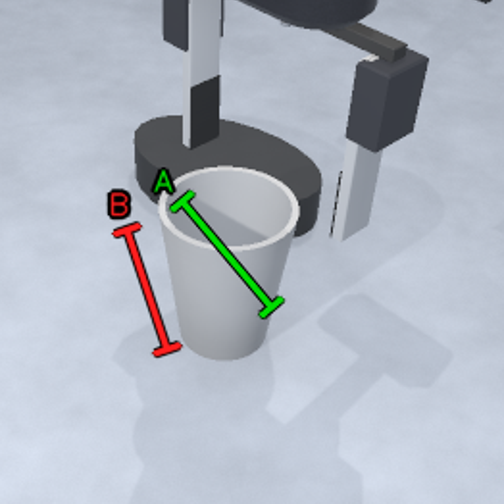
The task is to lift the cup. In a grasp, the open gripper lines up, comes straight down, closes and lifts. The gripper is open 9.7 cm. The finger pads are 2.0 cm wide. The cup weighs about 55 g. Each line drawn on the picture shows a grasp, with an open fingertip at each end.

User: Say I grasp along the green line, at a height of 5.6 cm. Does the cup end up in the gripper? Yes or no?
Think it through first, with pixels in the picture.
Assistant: Open fingertips: (182, 201) and (271, 307)
Way in: clear.
The fingers overlap it by 3.0 cm from their tips.
Width at the pads: 6.8 cm
Once gripped, the pads press on it head-on.
Weight: about 55 g
Center of mass: (225, 274), 0.2 cm horizontally from the middle of where it's gripped
The pads can hold that.
Answer: Yes
